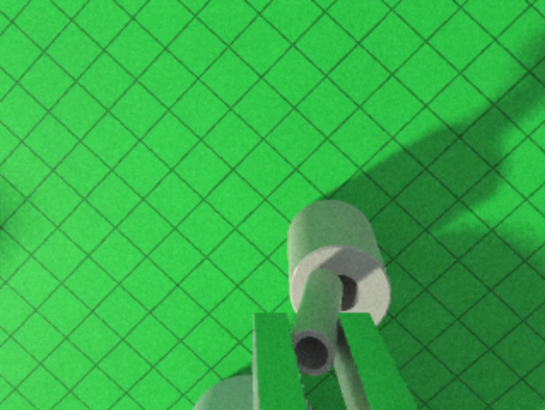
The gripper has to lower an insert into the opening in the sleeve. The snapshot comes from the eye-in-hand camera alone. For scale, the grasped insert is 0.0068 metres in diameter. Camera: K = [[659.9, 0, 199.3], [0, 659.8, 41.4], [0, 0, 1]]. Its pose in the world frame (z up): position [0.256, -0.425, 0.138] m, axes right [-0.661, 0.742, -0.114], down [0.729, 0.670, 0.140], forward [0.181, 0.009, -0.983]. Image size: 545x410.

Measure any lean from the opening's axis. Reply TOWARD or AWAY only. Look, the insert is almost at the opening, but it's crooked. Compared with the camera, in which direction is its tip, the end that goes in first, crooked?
AWAY
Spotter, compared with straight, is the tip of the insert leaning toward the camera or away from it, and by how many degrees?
Away from the camera, 8.1°
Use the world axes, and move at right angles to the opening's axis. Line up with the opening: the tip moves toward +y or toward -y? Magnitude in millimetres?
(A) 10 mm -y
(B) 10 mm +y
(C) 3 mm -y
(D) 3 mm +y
D
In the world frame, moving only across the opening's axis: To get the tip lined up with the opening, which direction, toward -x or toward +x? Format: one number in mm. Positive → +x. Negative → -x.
-1
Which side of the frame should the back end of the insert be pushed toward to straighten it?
Right
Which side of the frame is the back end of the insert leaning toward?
Left
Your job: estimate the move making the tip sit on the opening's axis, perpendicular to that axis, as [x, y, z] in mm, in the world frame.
[-0.9, 3.3, 0.0]
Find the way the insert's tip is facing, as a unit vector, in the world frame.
[-0.01, 0.18, -0.98]
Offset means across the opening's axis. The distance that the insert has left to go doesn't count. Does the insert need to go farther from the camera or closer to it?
Farther from the camera, by 2 mm.
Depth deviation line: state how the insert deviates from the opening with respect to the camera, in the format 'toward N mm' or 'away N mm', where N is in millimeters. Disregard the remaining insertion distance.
toward 2 mm
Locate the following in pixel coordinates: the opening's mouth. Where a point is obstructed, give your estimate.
(340, 293)
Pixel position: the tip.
(323, 286)
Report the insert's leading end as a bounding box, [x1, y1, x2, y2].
[305, 268, 342, 305]
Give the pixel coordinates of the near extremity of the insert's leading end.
(321, 268)
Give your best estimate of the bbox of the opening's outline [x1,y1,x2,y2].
[320, 274, 360, 311]
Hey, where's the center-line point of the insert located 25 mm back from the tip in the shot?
(311, 351)
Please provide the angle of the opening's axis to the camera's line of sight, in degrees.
29.0°
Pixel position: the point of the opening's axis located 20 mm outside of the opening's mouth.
(352, 359)
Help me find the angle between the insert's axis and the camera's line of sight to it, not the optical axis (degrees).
21.5°
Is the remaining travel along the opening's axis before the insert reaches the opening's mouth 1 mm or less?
yes
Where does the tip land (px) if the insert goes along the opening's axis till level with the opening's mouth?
(323, 284)
